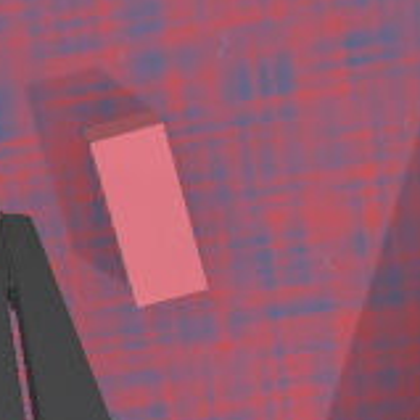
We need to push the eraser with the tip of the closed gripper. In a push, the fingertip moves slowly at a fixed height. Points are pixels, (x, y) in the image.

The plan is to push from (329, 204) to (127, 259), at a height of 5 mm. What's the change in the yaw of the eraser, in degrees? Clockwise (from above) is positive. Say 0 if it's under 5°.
42

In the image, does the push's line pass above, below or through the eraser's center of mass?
Below it

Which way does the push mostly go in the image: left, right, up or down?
left
